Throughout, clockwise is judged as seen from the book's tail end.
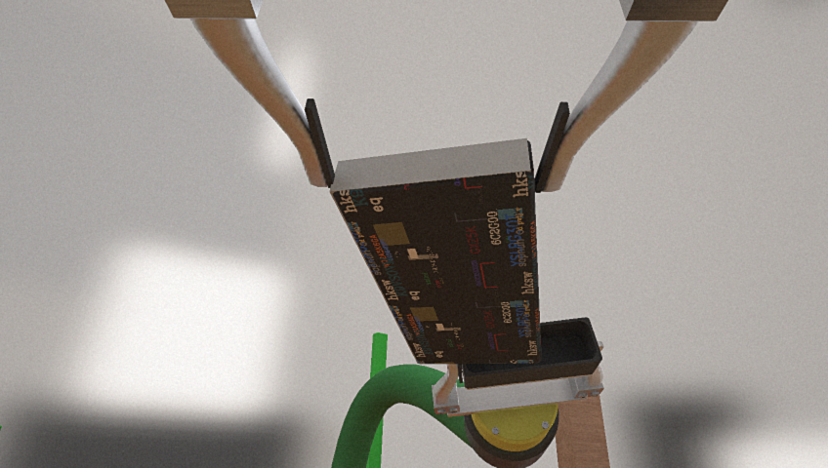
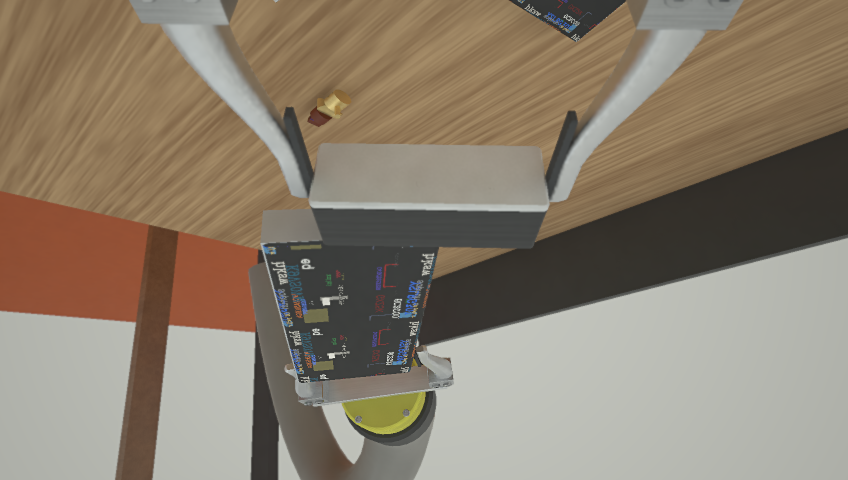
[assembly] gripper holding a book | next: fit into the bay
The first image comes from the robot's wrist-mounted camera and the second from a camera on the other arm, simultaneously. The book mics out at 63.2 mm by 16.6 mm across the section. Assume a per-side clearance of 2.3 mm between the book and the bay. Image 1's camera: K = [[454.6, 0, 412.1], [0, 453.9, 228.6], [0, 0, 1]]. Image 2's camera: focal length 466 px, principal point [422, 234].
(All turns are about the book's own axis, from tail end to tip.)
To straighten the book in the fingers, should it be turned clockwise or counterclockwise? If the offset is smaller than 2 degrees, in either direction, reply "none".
counterclockwise
